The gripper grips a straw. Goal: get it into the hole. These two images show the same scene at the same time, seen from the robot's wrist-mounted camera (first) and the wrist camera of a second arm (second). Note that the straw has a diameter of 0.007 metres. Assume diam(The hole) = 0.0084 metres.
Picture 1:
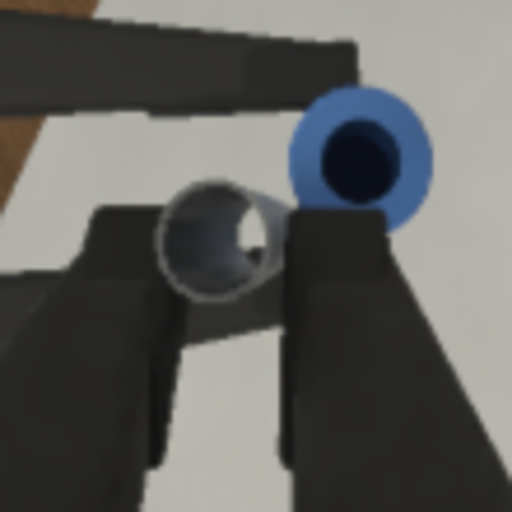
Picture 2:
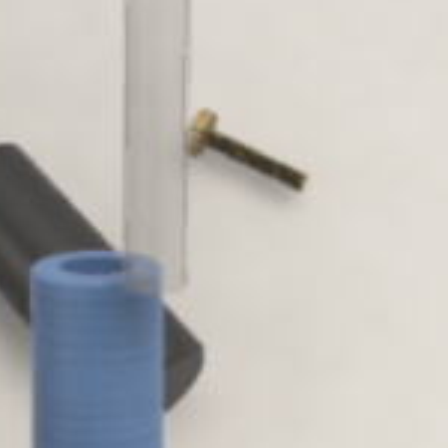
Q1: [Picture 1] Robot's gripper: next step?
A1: Shift the straw 9.5 mm right and 7.1 mm toward the top of the picture. Then push it straight in.

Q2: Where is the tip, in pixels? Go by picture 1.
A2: (268, 234)

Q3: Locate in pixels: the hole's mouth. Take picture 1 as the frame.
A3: (360, 161)

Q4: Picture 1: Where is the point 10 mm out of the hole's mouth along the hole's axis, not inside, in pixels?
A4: (362, 157)

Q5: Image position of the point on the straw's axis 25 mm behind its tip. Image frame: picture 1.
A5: (258, 235)

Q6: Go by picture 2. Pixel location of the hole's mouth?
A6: (96, 265)

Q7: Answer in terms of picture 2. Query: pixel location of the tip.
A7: (154, 285)

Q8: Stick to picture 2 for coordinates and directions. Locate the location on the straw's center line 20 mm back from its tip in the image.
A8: (156, 99)

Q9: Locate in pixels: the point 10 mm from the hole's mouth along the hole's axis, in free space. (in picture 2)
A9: (96, 178)

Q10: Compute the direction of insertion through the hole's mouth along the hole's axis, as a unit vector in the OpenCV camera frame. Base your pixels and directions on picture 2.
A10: [0.00, 1.00, 0.06]

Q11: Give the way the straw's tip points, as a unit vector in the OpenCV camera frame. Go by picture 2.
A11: [-0.01, 1.00, 0.08]

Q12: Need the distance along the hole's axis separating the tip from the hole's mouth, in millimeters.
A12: 0.2

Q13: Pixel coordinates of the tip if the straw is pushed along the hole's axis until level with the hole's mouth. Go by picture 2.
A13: (154, 287)

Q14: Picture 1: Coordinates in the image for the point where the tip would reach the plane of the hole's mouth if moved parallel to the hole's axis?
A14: (268, 234)

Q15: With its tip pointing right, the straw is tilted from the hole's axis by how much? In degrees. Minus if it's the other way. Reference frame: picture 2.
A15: -1
